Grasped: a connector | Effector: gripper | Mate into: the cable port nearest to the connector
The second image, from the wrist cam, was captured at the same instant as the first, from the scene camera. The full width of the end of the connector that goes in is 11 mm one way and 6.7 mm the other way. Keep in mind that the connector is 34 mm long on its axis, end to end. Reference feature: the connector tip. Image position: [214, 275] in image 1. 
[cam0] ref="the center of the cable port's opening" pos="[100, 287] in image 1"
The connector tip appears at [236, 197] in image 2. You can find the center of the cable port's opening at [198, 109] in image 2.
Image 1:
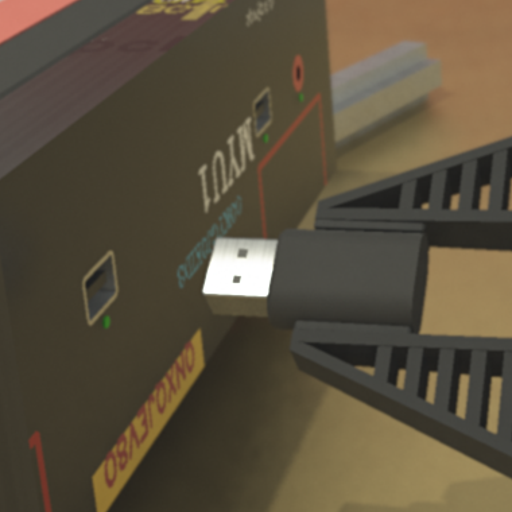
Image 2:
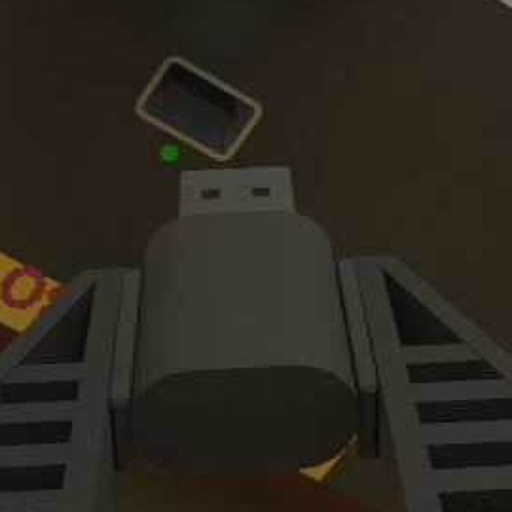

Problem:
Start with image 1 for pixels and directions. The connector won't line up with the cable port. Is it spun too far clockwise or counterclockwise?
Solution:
It's spun 35° too far counterclockwise.
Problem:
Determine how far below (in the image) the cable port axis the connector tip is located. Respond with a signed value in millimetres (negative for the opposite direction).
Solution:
-2.8
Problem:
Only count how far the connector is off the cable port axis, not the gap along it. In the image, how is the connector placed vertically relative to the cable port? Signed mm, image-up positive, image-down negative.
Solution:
+2.8 mm
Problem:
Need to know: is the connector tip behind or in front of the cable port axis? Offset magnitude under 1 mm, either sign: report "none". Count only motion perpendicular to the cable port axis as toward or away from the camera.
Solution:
Behind
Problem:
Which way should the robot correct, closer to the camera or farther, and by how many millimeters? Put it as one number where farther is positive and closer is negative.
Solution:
-2.9 mm
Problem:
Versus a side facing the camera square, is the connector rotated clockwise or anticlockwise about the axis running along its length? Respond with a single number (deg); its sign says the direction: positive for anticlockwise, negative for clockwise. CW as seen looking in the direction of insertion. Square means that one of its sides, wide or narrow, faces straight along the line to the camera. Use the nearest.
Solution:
-30
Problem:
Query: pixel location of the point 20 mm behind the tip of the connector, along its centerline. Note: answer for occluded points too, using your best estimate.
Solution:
[332, 281]
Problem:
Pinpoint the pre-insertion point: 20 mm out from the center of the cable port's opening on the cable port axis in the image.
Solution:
[214, 292]
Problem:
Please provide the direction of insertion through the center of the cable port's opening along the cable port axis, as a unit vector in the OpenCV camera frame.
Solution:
[-0.96, -0.02, 0.28]
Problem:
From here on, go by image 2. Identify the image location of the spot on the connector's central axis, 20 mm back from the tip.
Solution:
[240, 311]
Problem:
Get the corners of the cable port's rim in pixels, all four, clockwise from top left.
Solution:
[172, 60], [257, 109], [223, 156], [139, 109]
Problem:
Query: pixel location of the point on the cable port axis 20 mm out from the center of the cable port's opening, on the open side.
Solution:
[197, 195]
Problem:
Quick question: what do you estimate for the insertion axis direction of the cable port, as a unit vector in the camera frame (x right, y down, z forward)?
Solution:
[-0.05, -0.39, 0.92]
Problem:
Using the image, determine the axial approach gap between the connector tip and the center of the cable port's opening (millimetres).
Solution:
18.8
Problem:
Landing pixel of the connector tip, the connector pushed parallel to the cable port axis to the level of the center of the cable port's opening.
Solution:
[232, 116]
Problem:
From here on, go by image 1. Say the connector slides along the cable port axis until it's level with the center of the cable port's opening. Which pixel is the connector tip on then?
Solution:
[108, 270]
